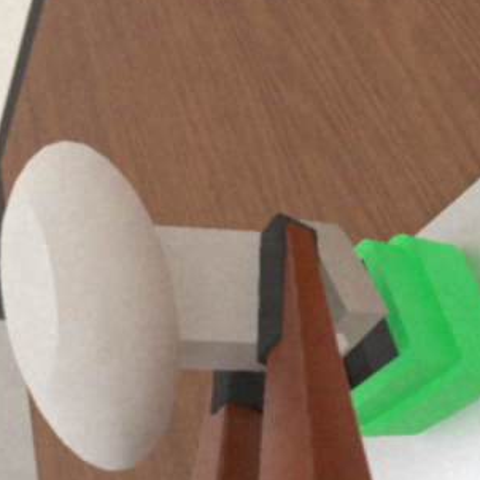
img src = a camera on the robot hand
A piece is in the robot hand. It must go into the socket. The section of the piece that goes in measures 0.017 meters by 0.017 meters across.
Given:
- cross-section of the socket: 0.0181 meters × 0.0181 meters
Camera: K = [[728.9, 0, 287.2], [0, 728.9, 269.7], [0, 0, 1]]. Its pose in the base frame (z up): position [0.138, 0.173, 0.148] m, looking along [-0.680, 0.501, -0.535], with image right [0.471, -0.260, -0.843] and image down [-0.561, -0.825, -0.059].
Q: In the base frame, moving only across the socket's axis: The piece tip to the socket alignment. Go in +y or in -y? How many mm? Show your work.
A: Move down in the image ≈ 4.9 mm, along [-0.56, -0.82, 0.05]
Move away from the camera ≈ 4.6 mm, along [-0.82, 0.57, 0.08]
y: 4.9 × -0.82 + 4.6 × 0.57 = -1.4 mm
So: -y, 1.4 mm

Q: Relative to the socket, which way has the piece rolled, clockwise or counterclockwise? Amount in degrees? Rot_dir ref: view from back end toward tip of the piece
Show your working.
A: Across its tip, its midline runs from (324, 267) to (360, 339)
Matched to the socket, that would run from (326, 265) to (358, 341)
So it's rolled about 5° counterclockwise
So: Counterclockwise, 5°

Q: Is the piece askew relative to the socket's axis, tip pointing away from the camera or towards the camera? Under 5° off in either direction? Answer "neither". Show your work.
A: If it were straight, the piece would be seen about 49° from end-on
It's seen about 46° from end-on
Its back end leans 49 - 46 = 3° towards the camera, so its tip points away from the camera
So: neither

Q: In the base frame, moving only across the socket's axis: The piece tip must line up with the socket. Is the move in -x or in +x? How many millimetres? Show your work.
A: Move down in the image ≈ 4.9 mm, along [-0.56, -0.82, 0.05]
Move away from the camera ≈ 4.6 mm, along [-0.82, 0.57, 0.08]
x: 4.9 × -0.56 + 4.6 × -0.82 = -6.5 mm
So: -x, 6.5 mm

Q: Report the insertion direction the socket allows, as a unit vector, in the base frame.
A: [-0.10, 0.00, -1.00]

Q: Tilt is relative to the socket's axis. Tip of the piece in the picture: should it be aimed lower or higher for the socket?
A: lower

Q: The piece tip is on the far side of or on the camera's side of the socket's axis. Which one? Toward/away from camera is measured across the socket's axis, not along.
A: Camera's side

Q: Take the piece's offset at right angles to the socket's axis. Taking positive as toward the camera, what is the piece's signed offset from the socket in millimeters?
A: +4.6 mm

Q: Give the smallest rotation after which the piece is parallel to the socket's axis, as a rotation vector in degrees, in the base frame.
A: [-4, 0, 0]
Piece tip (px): (342, 302)
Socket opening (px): (346, 333)
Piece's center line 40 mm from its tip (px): (105, 292)
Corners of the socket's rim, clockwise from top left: (301, 314), (362, 258), (399, 355), (330, 406)
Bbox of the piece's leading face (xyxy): [301, 239, 388, 365]
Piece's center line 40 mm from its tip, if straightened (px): (101, 274)
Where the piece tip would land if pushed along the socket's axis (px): (368, 305)
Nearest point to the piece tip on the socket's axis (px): (320, 331)
